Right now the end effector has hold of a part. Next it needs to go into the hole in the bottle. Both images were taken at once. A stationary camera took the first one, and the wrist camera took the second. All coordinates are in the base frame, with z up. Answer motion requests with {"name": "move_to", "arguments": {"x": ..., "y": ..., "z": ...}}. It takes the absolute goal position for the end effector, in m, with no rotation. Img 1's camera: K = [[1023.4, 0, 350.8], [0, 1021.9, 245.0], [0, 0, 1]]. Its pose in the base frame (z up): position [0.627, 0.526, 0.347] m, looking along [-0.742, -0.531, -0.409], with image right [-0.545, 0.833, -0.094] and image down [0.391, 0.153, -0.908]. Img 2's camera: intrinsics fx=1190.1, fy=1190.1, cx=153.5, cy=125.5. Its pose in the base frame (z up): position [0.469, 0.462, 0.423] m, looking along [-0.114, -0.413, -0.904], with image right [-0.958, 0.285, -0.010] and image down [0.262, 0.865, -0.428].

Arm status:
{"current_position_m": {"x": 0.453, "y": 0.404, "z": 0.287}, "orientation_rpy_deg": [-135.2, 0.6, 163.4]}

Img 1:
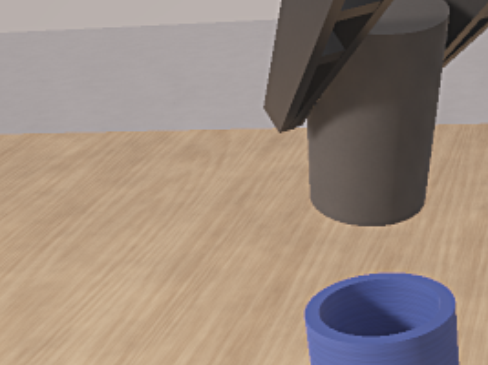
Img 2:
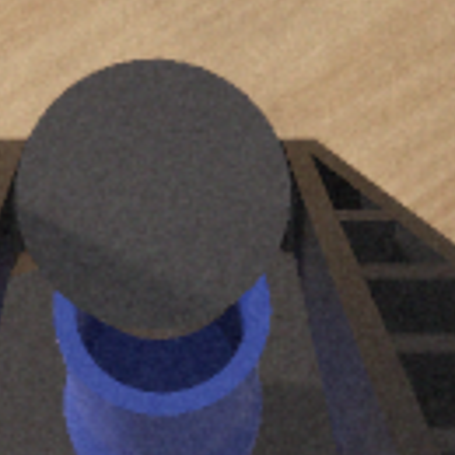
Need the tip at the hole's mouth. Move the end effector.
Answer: {"name": "move_to", "arguments": {"x": 0.453, "y": 0.404, "z": 0.259}}
